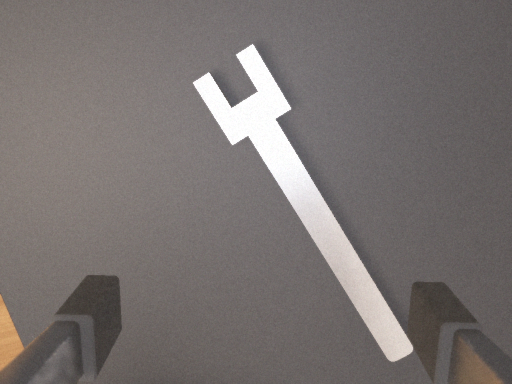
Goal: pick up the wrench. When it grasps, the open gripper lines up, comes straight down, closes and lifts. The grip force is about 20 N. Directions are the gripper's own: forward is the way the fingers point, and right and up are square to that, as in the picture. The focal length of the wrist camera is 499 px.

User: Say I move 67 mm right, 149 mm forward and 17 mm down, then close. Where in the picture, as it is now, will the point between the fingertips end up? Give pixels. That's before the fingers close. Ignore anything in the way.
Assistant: [376, 216]

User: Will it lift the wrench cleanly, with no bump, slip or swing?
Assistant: No

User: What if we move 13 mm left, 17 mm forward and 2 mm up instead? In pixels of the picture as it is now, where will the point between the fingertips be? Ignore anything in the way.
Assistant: [221, 274]

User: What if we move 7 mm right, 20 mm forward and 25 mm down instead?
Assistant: [282, 347]

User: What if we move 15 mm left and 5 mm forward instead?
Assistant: [214, 297]

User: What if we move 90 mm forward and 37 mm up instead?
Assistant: [264, 134]
